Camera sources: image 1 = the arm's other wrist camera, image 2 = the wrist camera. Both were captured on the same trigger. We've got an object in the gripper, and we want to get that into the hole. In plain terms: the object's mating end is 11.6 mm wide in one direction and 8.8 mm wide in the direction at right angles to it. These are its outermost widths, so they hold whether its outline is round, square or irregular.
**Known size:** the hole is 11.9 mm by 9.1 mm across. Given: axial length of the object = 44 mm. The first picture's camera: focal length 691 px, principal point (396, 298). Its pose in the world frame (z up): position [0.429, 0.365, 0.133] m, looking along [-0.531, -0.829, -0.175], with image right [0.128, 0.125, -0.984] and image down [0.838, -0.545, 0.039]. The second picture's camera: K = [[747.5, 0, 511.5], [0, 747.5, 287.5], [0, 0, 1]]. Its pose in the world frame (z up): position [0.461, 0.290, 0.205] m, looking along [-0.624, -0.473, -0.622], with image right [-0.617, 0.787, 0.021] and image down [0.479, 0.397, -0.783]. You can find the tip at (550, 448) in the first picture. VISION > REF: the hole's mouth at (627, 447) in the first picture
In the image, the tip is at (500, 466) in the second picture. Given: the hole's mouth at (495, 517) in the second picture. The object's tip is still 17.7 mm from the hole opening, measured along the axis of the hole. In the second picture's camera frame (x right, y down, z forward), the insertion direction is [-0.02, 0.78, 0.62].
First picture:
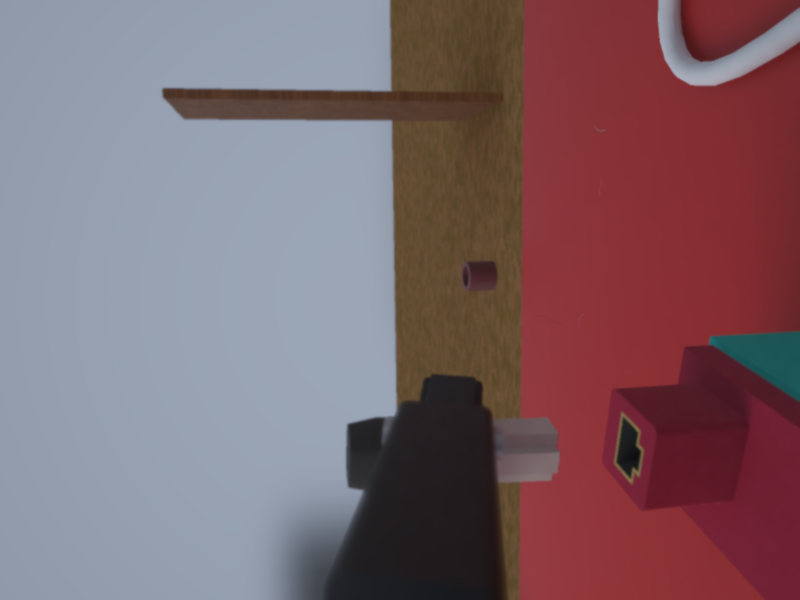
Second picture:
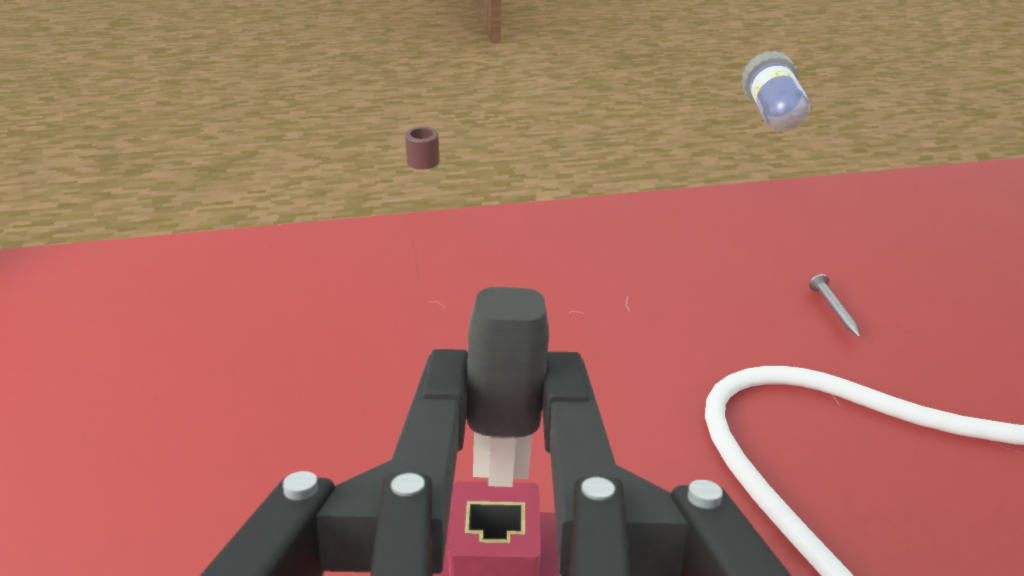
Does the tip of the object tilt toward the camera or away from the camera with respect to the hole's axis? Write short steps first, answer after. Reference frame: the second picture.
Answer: Tip at (500, 466)
30 mm back along its center line: (507, 361)
If it were straight, that would be at (502, 365)
The difference has a component of 4.5 px away from the camera
At about 3.7 px/mm, that's 4.5 / 3.7 = 1.2 mm
Its rear end leans asin(1.2 / 30) = 2° that way, so its tip points toward the camera
Answer: toward
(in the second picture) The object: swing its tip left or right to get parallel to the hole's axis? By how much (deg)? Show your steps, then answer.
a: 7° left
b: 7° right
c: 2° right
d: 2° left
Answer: Tip at (500, 466)
30 mm back along its center line: (507, 361)
If it were straight, that would be at (502, 365)
The difference has a component of 4.3 px right
At about 5.28 px/mm, that's 4.3 / 5.28 = 0.8 mm
Its rear end leans asin(0.8 / 30) = 2° that way, so its tip points left
Answer: c
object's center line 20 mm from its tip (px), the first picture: (460, 451)
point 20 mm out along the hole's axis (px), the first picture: (541, 454)
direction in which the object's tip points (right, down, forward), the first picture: [0.99, 0.00, 0.15]
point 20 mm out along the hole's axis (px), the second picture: (496, 461)
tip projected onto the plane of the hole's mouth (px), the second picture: (499, 515)
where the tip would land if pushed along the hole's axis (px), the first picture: (626, 442)
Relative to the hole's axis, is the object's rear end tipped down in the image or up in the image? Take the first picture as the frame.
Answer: up
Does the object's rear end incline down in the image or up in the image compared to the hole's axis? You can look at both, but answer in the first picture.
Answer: up
